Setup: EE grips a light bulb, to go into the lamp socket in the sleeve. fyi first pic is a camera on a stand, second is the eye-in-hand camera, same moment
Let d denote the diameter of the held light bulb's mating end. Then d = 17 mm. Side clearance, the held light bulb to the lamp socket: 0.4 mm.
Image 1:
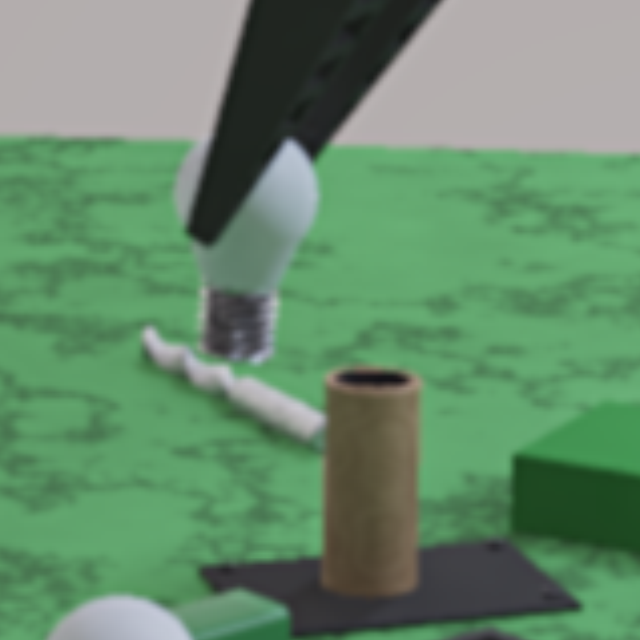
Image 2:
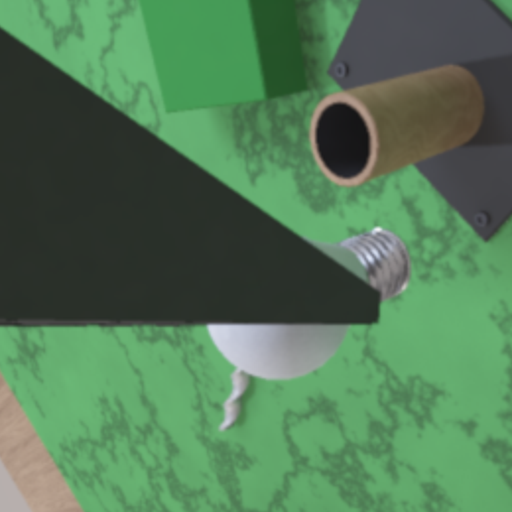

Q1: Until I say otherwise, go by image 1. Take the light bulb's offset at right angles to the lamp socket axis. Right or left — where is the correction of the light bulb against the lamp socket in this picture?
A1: Right

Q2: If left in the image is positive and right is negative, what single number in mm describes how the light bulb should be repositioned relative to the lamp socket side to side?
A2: -30 mm

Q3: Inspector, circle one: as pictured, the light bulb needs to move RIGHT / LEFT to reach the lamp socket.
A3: Right

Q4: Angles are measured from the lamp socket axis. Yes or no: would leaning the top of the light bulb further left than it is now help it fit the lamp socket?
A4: yes

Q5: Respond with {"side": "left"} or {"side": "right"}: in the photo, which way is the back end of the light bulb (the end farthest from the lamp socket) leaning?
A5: {"side": "right"}

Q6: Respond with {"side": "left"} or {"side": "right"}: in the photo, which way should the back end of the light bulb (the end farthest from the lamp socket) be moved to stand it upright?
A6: {"side": "left"}
